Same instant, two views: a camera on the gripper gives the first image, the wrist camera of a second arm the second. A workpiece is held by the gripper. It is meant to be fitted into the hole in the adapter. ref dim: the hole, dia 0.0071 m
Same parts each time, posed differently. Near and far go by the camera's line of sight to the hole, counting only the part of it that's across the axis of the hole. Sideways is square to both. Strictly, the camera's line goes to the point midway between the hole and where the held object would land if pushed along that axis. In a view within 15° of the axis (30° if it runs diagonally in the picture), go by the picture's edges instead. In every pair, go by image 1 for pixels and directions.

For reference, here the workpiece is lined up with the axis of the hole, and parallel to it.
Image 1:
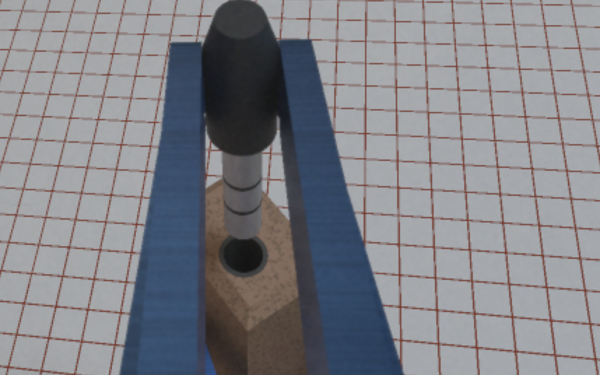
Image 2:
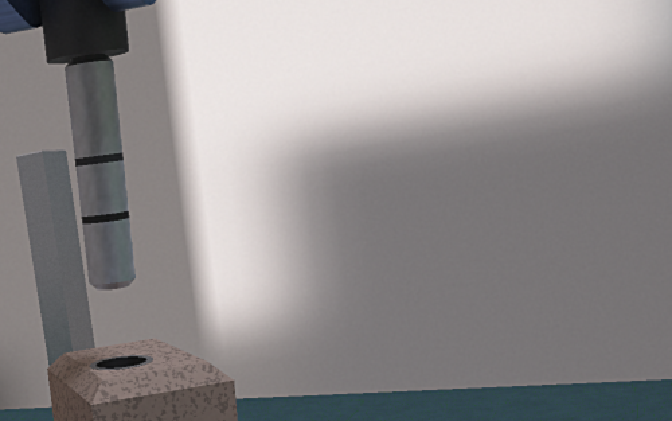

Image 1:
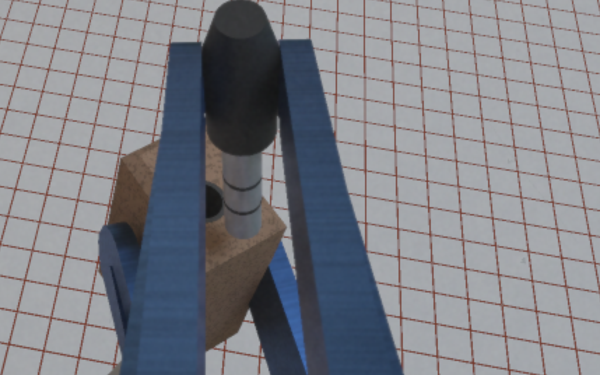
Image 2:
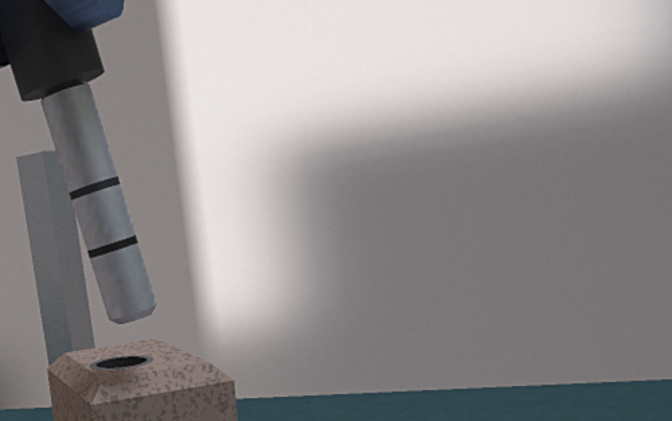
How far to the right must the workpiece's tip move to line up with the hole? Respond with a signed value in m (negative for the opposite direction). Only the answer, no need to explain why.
-0.0079

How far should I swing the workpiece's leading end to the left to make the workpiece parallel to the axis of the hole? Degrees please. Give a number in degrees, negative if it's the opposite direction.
11
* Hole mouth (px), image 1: (203, 201)
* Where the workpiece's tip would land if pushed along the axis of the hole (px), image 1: (234, 246)

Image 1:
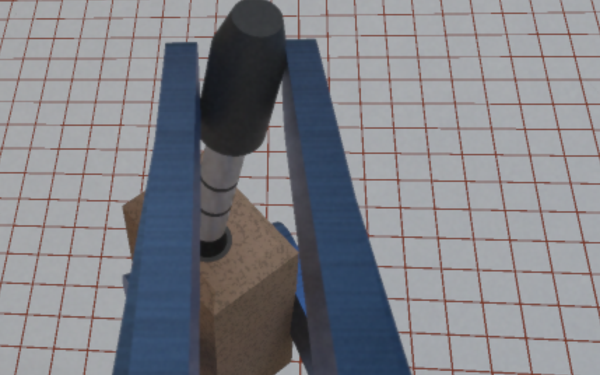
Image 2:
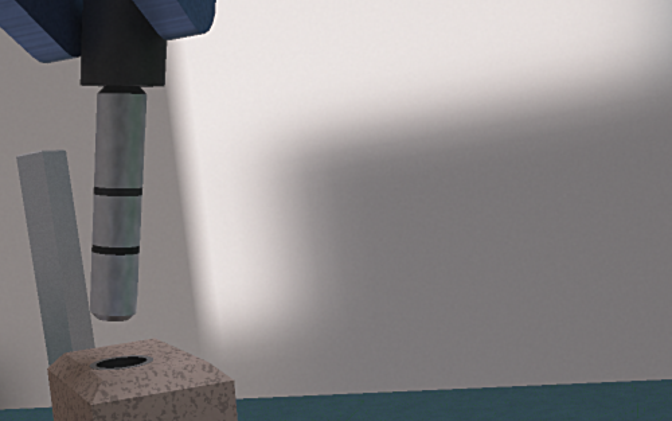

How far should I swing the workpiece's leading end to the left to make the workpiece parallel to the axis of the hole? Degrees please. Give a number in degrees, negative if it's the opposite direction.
-9
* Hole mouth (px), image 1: (207, 239)
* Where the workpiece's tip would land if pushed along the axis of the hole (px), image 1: (207, 246)

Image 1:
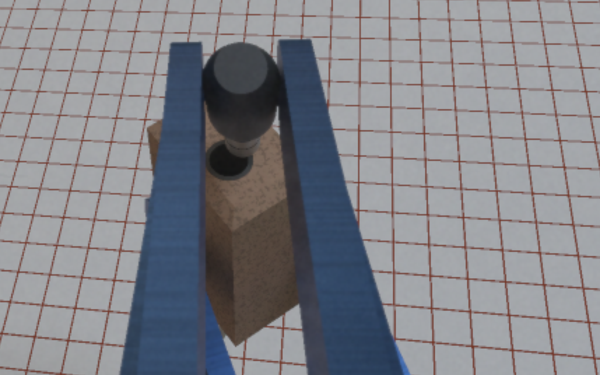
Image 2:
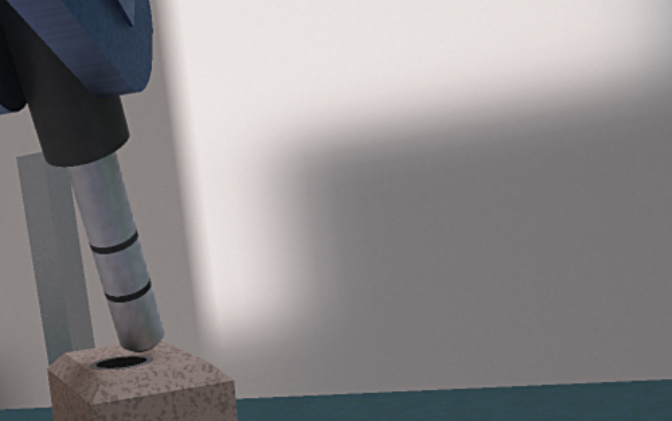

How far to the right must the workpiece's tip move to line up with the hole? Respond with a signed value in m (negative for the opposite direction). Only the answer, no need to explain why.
-0.0025

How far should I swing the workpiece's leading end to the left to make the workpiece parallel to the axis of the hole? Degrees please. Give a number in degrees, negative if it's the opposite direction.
0
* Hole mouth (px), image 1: (228, 159)
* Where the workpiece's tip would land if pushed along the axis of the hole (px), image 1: (242, 147)

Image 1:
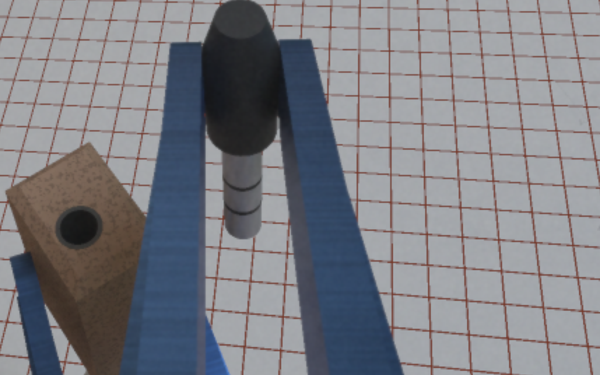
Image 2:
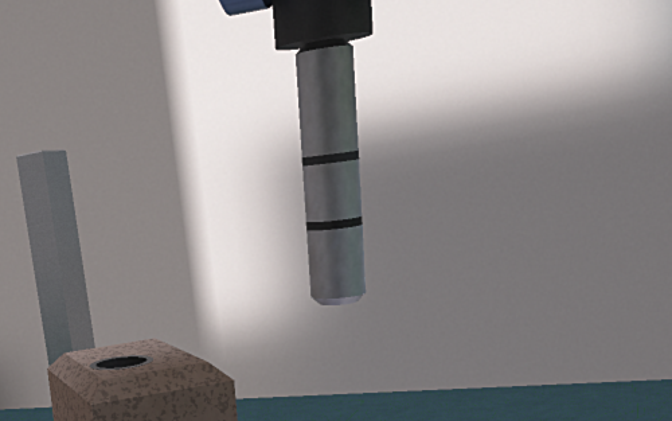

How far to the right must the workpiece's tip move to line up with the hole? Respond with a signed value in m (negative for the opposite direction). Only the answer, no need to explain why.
-0.0290

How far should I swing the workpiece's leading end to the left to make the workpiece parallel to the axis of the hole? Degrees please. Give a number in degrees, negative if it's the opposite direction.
0
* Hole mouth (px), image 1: (78, 227)
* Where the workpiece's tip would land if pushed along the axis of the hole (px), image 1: (243, 245)
